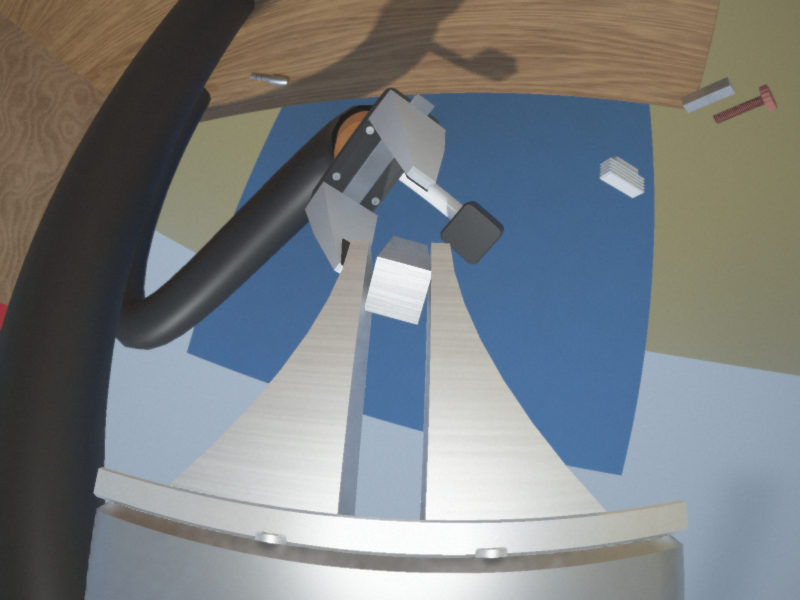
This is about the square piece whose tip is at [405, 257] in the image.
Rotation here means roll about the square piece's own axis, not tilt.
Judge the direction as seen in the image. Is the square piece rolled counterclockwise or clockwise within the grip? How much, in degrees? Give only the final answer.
13° clockwise
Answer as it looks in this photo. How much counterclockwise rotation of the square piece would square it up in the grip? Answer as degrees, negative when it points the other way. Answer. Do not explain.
13
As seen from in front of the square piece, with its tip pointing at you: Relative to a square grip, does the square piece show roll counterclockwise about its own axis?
yes
